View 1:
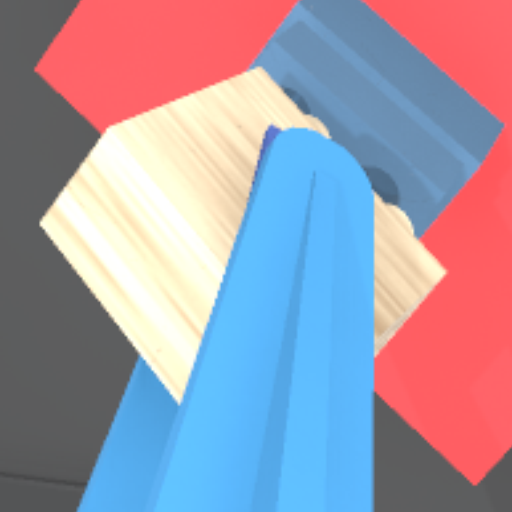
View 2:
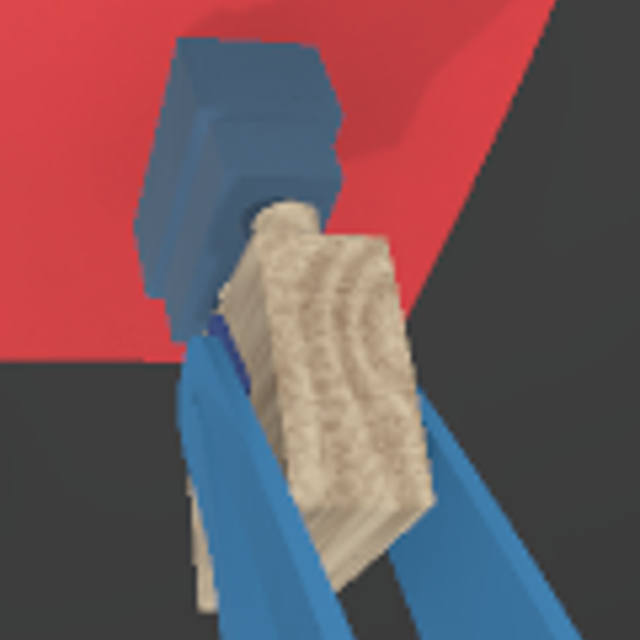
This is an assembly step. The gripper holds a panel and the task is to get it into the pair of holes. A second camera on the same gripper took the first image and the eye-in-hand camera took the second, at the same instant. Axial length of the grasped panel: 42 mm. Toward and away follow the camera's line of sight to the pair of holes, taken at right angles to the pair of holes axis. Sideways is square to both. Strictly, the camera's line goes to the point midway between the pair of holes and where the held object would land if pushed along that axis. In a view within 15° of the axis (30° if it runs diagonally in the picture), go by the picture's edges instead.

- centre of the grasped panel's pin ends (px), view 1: [349, 185]
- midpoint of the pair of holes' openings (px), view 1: [328, 154]
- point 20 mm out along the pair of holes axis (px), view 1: [269, 219]
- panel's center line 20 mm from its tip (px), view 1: [274, 234]
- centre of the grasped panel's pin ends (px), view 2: [266, 254]
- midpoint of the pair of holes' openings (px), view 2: [254, 266]
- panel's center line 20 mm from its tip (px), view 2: [286, 395]
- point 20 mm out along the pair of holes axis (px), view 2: [284, 388]
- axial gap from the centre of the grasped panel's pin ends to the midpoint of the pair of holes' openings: 2.6 mm
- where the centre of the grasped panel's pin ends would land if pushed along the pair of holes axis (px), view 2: [262, 239]
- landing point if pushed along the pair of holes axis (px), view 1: [355, 177]
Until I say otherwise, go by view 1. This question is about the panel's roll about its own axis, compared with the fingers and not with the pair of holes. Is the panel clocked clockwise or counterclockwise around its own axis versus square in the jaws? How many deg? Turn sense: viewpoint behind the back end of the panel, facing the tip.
0°
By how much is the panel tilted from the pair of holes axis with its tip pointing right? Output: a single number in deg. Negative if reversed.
10
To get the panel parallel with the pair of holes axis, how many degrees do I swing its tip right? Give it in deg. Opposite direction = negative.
-10
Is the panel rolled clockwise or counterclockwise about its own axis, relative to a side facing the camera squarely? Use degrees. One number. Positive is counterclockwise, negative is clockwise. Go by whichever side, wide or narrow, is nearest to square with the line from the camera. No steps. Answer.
16
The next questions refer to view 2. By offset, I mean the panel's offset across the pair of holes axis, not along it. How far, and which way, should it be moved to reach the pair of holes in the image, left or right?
1.9 mm left
